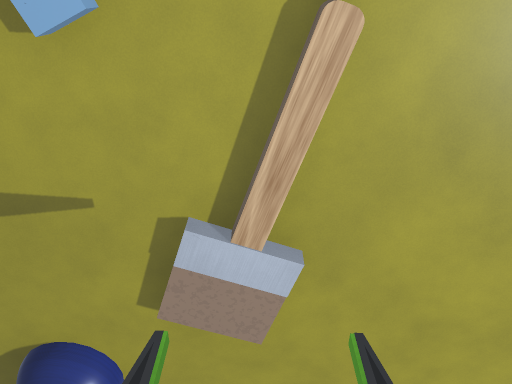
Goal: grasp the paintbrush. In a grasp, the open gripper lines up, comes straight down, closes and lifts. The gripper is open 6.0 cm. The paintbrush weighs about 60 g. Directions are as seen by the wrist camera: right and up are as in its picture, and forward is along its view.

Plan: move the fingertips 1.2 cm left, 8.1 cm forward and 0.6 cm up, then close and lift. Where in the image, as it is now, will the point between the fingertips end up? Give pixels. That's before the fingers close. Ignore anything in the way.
(235, 269)

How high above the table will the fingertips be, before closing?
1.8 cm

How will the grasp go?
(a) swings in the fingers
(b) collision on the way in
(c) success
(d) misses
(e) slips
d
